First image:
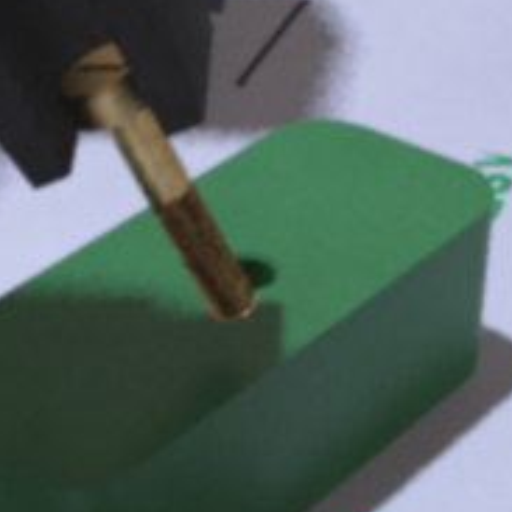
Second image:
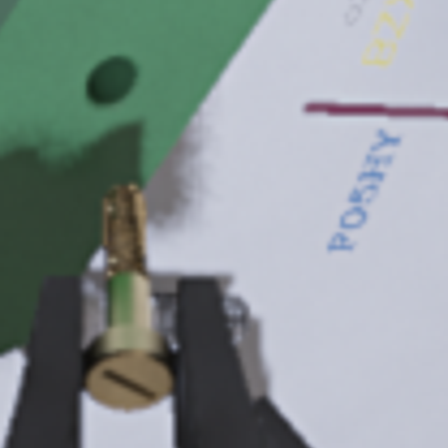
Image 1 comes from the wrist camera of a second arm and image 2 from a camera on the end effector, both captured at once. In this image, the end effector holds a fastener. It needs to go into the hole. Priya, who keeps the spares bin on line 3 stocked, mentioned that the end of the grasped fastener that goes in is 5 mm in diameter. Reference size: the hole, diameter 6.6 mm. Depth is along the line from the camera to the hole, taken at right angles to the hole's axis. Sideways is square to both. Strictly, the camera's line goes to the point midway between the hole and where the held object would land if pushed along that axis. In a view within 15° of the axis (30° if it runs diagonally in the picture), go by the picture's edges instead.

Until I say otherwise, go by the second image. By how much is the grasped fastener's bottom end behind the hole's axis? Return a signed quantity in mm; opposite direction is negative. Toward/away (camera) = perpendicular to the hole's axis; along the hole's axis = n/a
11.3
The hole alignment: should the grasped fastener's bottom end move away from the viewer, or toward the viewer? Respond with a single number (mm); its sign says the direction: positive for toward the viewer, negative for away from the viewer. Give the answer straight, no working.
11.3
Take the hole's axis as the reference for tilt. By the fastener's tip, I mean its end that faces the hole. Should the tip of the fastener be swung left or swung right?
It should be swung left.
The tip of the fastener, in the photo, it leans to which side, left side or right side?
right
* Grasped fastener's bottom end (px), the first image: [235, 307]
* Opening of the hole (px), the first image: [245, 270]
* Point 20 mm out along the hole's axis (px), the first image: [247, 105]
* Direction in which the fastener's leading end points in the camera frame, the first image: [0.44, 0.73, 0.52]
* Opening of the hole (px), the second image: [113, 83]
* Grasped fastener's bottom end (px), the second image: [124, 200]
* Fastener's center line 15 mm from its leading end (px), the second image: [126, 287]
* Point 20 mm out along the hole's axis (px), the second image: [196, 179]
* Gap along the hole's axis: 4.5 mm
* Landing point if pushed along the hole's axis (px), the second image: [108, 180]
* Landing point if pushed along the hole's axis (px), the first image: [235, 343]
